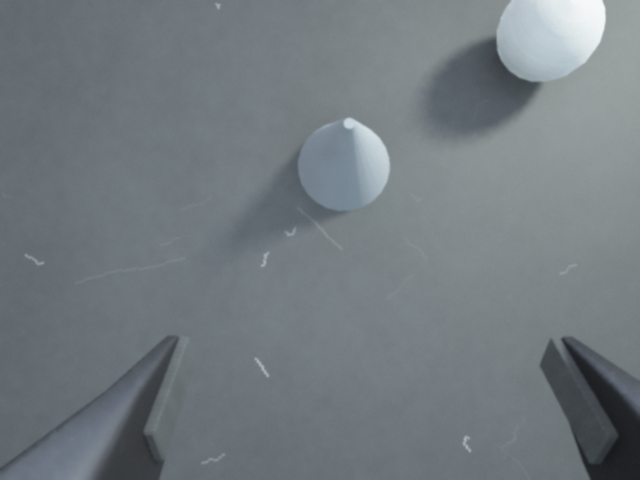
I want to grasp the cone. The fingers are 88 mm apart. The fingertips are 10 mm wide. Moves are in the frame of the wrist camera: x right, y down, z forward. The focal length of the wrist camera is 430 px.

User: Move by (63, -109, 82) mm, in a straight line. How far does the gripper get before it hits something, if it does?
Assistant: About 92 mm

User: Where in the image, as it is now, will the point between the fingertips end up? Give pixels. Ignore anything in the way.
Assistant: (490, 55)

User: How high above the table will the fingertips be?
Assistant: 18 mm
